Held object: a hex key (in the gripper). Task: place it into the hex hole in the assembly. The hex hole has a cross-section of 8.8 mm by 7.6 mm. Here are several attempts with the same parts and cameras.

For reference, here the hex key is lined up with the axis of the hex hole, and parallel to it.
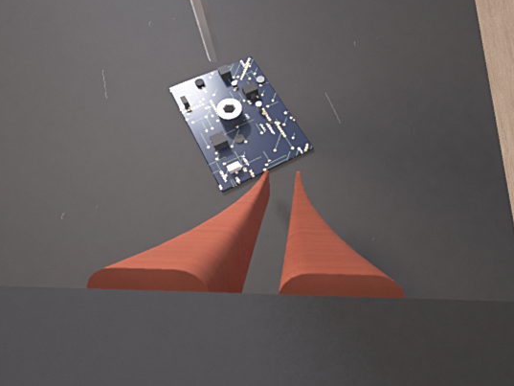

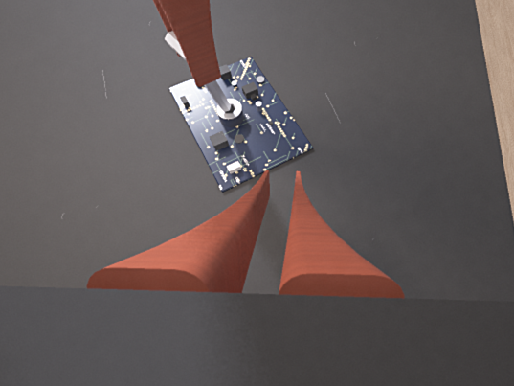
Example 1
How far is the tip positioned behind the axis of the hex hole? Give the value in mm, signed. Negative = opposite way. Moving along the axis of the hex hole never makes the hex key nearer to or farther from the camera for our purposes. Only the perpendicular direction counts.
-0.6
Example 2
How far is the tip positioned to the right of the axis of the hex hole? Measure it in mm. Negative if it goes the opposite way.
-2.2
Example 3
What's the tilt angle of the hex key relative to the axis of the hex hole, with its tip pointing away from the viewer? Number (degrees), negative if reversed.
+12

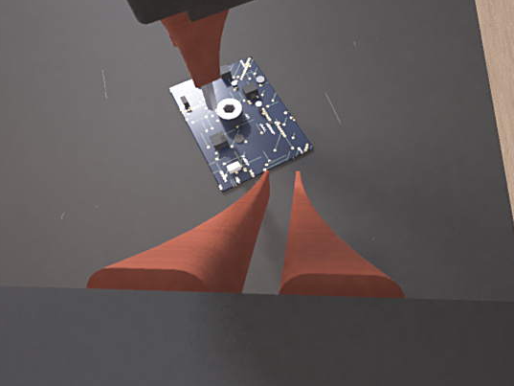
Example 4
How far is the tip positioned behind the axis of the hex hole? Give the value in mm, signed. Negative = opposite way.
-2.5
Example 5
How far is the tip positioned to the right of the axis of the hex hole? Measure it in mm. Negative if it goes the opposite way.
-10.8
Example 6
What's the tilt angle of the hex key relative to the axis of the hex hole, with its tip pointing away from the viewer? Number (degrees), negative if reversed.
+18

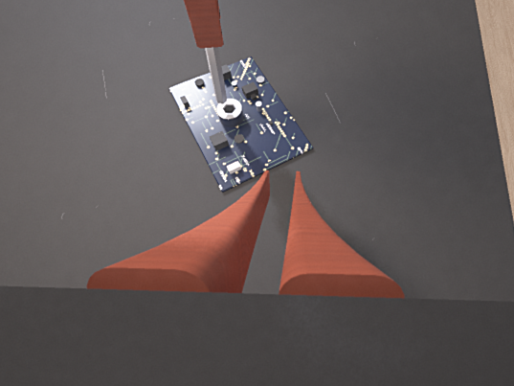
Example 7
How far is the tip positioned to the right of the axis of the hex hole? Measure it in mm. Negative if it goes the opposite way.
-3.7
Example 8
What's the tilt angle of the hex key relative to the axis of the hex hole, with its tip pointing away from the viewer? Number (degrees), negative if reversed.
-8

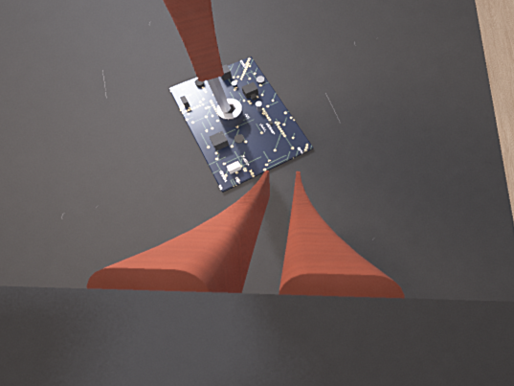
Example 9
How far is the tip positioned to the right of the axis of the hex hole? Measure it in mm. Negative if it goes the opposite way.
-2.7
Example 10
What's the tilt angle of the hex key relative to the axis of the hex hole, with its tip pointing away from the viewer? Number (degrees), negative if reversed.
+8

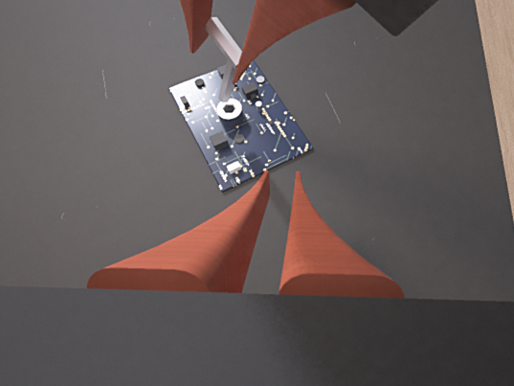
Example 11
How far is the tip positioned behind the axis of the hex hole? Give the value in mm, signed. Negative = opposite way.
-3.2
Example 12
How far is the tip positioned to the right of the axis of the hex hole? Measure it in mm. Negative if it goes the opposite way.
-1.3
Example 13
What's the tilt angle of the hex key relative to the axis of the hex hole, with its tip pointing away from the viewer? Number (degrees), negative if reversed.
+24

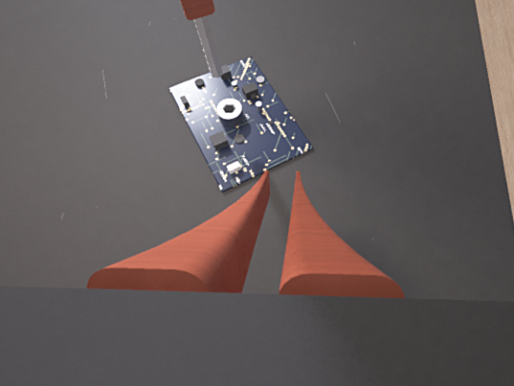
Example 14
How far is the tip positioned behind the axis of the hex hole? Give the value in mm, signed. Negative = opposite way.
+4.9
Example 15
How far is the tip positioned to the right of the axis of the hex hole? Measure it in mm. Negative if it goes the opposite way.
-1.5
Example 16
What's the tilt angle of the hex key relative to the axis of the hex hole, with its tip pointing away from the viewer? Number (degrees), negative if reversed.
0

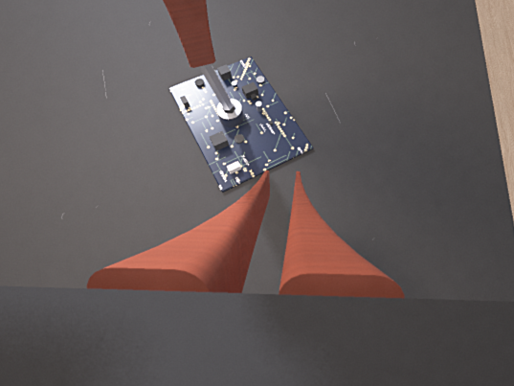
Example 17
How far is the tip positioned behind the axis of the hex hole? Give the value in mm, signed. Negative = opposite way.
-0.1
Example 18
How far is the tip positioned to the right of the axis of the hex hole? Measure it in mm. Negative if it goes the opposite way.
-0.2
